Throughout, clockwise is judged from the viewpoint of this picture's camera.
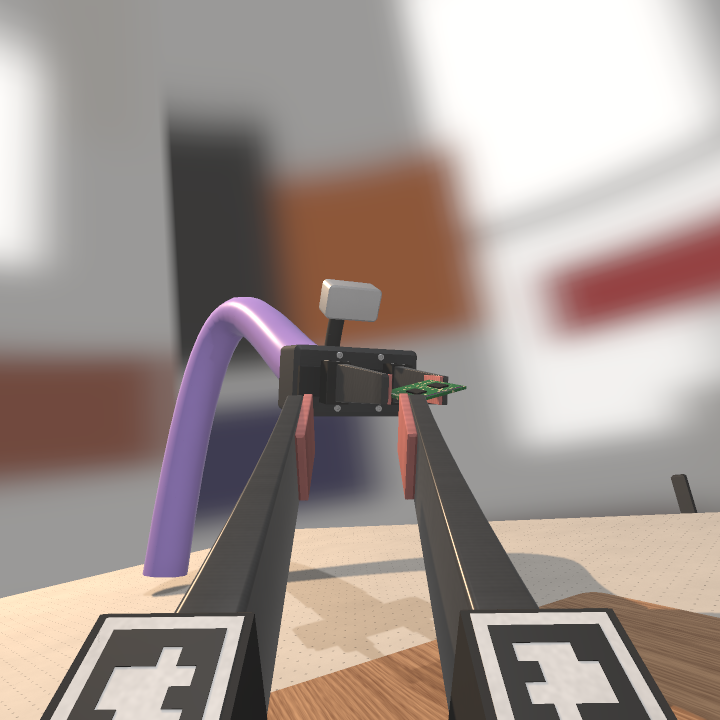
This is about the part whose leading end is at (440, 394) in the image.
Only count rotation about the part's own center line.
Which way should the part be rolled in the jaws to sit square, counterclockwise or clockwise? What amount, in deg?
15 degrees clockwise
